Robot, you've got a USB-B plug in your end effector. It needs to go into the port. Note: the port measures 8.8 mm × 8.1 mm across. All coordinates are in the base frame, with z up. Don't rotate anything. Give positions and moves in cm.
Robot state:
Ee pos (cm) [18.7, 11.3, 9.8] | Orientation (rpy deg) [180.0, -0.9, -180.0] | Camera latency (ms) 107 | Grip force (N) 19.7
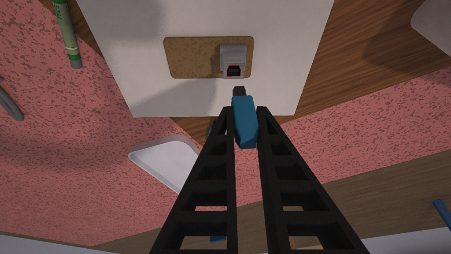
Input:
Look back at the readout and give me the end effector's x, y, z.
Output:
[18.7, 11.3, 9.8]
